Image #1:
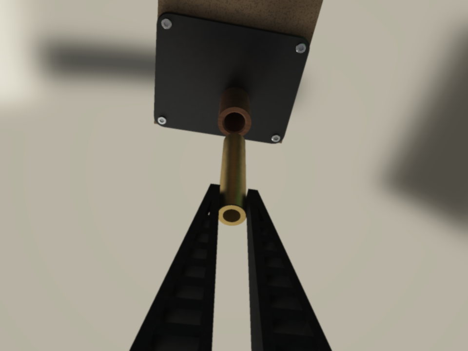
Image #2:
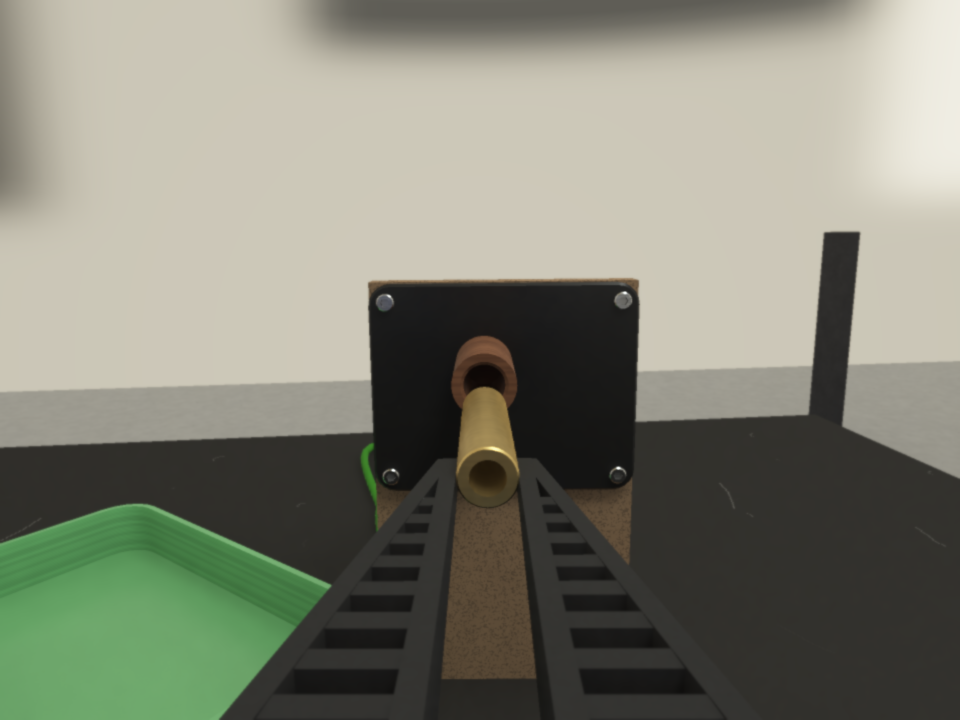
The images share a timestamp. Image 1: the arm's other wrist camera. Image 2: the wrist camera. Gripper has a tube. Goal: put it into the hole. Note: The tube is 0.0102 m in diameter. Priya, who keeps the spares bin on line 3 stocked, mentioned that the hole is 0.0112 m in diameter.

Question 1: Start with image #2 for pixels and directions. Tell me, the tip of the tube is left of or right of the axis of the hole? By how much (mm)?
0 mm

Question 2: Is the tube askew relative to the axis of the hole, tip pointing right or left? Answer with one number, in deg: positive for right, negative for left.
-0.4

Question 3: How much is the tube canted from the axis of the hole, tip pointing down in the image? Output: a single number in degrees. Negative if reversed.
2.0

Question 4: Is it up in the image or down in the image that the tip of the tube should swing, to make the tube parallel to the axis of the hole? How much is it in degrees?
2.0° up

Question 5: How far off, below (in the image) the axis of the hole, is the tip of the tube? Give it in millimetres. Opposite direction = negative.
0
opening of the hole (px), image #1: [234, 122]
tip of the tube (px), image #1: [234, 142]
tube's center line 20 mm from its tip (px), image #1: [233, 167]
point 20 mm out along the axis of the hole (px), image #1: [234, 141]
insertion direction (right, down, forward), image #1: [0.01, -0.56, 0.83]
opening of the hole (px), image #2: [484, 385]
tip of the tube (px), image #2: [484, 408]
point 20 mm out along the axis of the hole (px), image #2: [484, 405]
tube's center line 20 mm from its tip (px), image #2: [485, 431]
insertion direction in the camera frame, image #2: [0.01, -0.18, 0.98]
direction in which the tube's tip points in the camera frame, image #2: [0.00, -0.14, 0.99]
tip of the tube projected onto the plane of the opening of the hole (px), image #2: [484, 386]
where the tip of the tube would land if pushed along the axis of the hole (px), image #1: [234, 122]
